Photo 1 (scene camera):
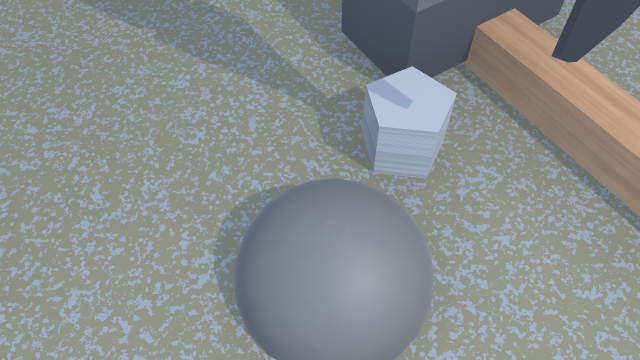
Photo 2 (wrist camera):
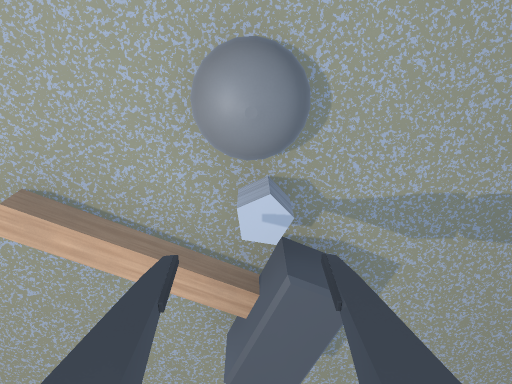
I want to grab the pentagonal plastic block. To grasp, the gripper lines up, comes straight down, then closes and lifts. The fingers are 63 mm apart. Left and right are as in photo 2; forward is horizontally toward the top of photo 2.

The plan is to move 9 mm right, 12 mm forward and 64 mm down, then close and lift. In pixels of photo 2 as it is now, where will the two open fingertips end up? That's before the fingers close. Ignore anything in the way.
(211, 179) and (317, 178)

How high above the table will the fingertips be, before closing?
11 mm

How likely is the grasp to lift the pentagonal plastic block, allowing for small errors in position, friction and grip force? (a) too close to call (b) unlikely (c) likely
b

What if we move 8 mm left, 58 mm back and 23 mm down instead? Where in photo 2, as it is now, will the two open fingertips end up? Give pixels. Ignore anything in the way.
(181, 320) and (292, 319)

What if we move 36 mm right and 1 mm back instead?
(260, 258) and (401, 257)
